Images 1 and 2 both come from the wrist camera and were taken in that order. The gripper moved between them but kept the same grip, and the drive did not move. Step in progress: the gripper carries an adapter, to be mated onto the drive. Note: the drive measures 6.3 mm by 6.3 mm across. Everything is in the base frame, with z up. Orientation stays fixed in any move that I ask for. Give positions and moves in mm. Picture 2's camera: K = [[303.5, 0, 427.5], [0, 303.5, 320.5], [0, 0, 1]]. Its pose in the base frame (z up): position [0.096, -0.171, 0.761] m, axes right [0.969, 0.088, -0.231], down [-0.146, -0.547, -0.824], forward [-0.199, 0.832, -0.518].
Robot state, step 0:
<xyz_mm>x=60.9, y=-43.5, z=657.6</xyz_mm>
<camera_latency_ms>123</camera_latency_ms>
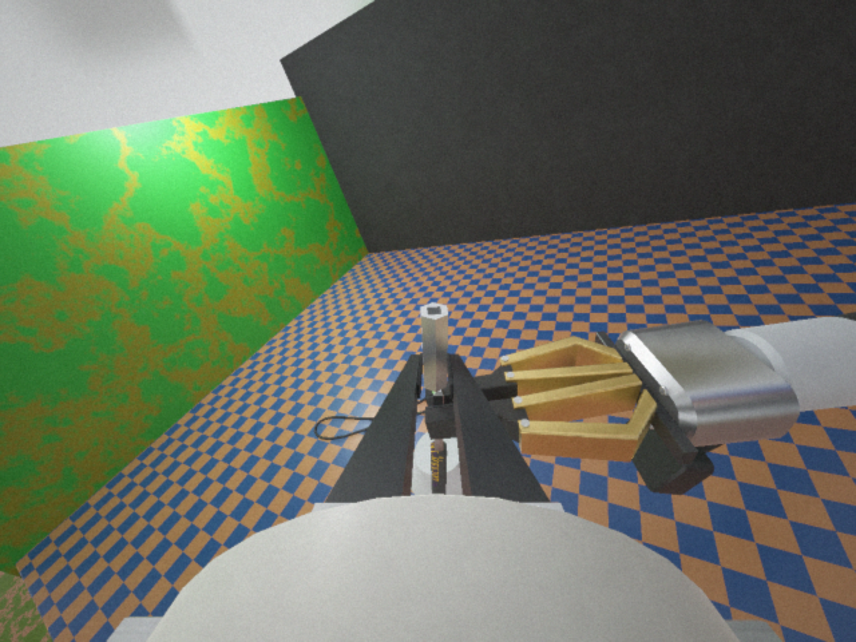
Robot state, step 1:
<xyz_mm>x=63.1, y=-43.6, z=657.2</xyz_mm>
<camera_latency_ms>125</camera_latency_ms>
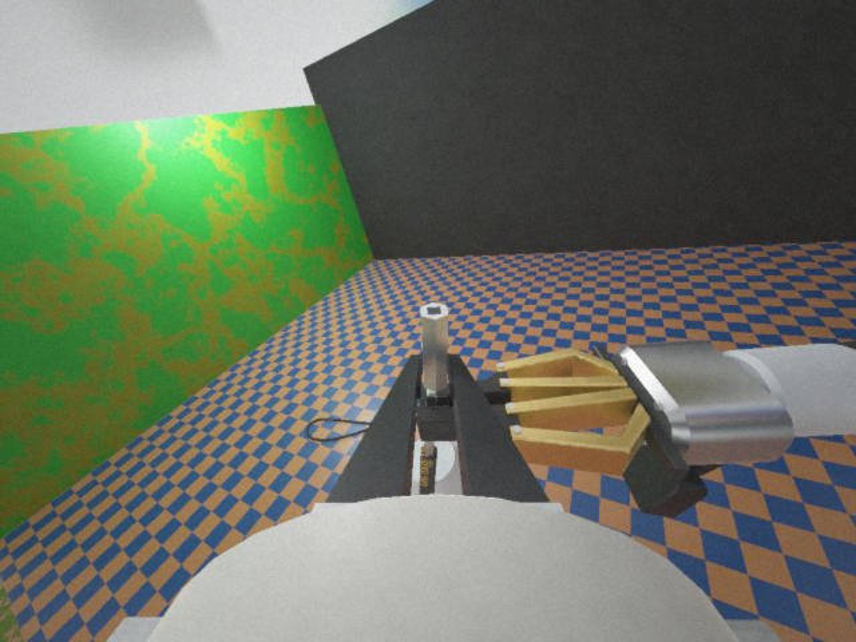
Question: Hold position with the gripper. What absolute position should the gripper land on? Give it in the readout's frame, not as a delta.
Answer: x=63.1, y=-43.6, z=657.2

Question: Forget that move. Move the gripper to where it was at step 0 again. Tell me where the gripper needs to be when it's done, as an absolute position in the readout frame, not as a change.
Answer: x=60.9, y=-43.5, z=657.6

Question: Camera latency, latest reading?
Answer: 125 ms
